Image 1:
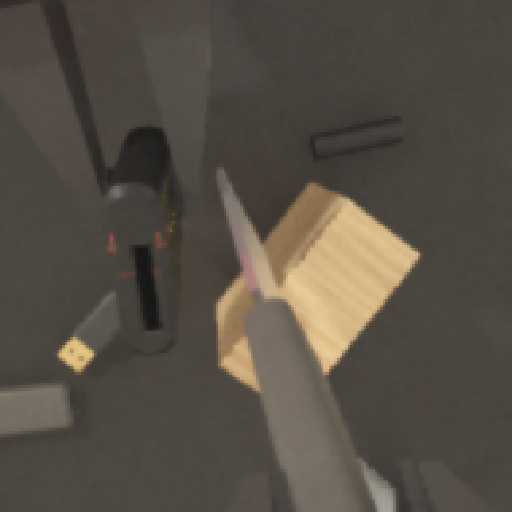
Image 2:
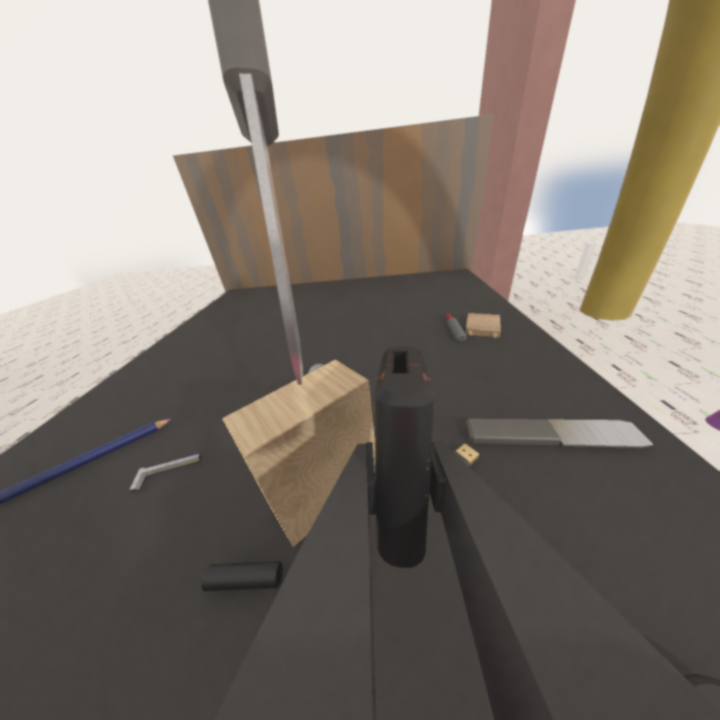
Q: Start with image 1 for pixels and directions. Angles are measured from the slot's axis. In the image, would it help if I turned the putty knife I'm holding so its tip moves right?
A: Yes

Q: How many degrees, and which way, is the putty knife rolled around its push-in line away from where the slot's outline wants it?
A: 21° counterclockwise.

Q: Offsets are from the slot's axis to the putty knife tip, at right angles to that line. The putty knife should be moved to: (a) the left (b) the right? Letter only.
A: a

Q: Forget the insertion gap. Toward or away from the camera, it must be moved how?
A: Away from the camera

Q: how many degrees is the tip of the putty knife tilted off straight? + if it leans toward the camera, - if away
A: +4°

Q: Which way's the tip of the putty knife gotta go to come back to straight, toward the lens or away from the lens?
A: Away

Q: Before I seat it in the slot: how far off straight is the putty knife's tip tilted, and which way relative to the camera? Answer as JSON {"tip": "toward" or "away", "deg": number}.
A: {"tip": "toward", "deg": 4}
